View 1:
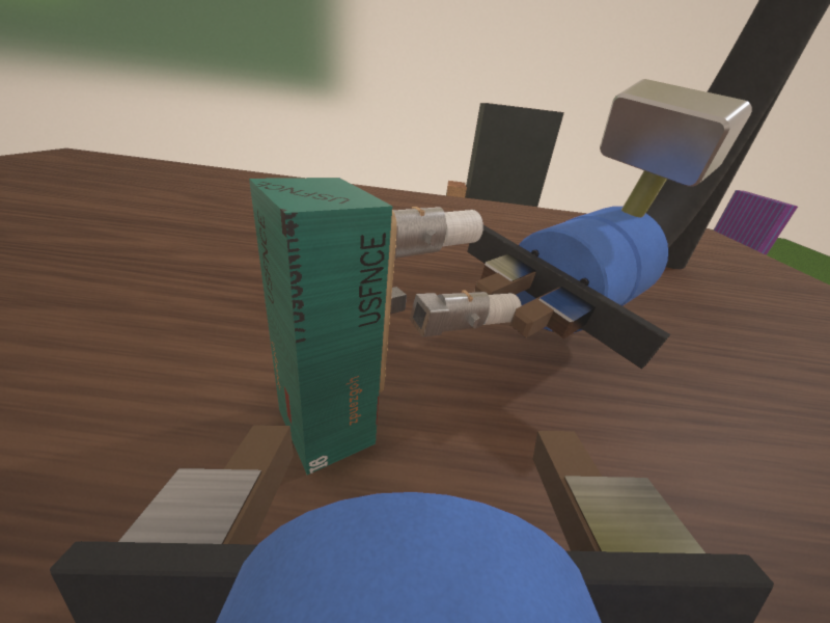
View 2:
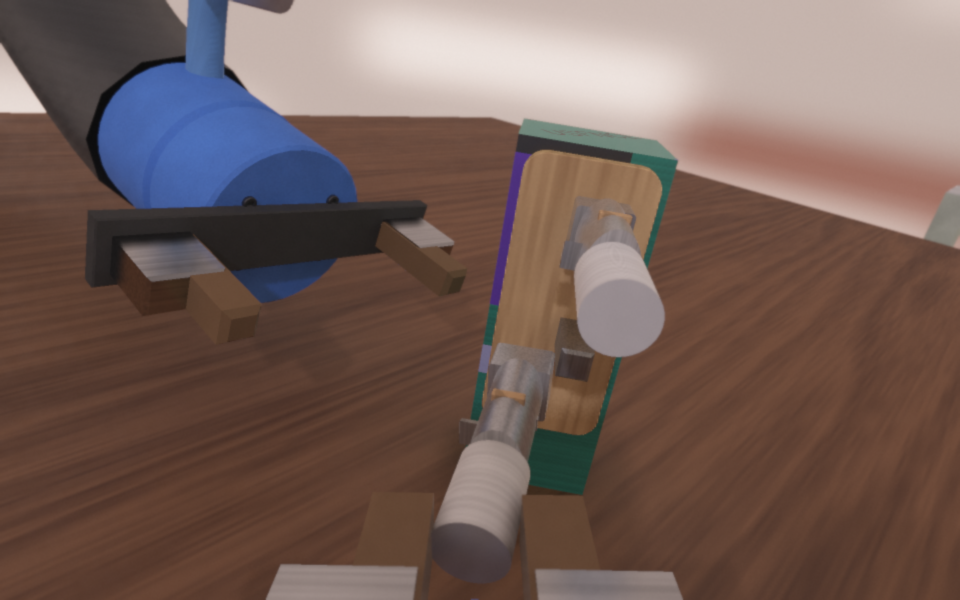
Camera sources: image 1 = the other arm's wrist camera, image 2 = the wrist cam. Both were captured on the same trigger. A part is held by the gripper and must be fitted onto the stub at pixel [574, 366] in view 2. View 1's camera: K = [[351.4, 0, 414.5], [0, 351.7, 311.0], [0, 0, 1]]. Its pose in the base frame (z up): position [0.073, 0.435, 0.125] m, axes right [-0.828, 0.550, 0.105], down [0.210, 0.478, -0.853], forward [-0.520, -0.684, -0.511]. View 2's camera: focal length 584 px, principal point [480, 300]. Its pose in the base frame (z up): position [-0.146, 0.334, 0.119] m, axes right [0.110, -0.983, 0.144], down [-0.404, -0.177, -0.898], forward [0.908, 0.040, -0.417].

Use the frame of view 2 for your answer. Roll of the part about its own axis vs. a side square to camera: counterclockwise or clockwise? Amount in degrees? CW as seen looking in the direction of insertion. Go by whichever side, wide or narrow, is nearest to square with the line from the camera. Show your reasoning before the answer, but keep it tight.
Across its leading end, its midline runs from [495, 365] to [552, 375]
Square to the camera, that would run from [496, 361] to [551, 378]
So it's rolled about 9° counterclockwise
Final answer: 9° counterclockwise
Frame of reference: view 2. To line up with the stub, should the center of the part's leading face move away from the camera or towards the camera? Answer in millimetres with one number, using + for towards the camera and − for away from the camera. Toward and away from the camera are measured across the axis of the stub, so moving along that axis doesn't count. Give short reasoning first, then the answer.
View 2: leading end at [524, 370], stub at [574, 366]
View 1: leading end at [419, 315], stub at [402, 298]
Let g be the gap along the axis, d the offset away from view 2's camera, and s the offset to the right in view 2
s ≈ -13.2 mm
In view 2 it looks 0.1 mm out along the axis: 0.51 g + 0.86 d + 0.07 s = 0.1
In view 1 it looks 6.0 mm out along the axis: 0.87 g - 0.35 d - 0.35 s = 6.0
Solving: g = 1.7 mm, d = 0.2 mm
Final answer: 0.2
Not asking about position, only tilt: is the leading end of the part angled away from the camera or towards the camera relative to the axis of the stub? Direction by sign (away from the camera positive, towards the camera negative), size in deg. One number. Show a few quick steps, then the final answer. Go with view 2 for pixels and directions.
Leading end at [524, 370]
50 mm back along its center line: [478, 520]
If it were straight, that would be at [512, 509]
The difference has a component of 15.5 px away from the camera
At about 4.11 px/mm, that's 15.5 / 4.11 = 3.8 mm
Its tail end leans asin(3.8 / 50) = 4° that way, so its leading end points towards the camera
Final answer: -4
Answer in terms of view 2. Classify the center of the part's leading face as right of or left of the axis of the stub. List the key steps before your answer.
Leading end at [524, 370], stub at [574, 366]
Gap along the axis ≈ 1.6 mm
Pushed straight on, it lands at [524, 367]
Its miss has a component of 50.6 px left
Scale that way ≈ 3.83 px/mm
Offset = 50.6 / 3.83 = 13.2 mm
Final answer: left
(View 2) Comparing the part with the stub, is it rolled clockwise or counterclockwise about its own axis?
counterclockwise
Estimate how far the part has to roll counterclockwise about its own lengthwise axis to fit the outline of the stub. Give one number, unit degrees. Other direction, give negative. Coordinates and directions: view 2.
-5
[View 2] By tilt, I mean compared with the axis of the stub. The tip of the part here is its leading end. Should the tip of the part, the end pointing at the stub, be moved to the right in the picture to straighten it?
No
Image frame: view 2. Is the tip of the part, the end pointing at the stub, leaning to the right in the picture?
Yes
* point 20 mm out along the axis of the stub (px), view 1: [435, 290]
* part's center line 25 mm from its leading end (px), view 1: [462, 311]
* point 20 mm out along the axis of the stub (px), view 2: [578, 410]
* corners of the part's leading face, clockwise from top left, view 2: [497, 341], [555, 351], [549, 398], [494, 388]
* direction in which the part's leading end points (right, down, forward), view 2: [0.24, -0.47, 0.85]
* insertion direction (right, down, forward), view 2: [0.11, -0.40, 0.91]
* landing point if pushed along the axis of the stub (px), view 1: [416, 316]
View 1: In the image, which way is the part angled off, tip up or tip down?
Tip up
